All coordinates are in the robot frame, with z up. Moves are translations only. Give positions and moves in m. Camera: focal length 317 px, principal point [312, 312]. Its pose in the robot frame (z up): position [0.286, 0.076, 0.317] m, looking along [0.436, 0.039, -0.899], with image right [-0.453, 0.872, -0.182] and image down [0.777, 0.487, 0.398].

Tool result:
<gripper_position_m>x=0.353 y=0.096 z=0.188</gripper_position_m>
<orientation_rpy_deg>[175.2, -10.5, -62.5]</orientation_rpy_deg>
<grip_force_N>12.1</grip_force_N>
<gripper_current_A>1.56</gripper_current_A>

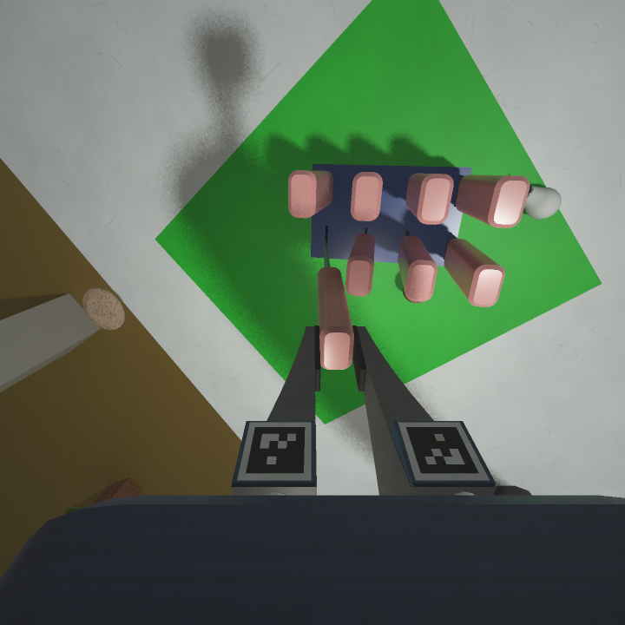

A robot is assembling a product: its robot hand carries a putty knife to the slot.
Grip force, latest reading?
12.1 N

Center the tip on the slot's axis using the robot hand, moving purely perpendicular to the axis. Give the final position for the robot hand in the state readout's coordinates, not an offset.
x=0.348 y=0.093 z=0.188

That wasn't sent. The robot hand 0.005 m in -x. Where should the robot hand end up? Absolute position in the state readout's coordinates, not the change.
x=0.348 y=0.096 z=0.188
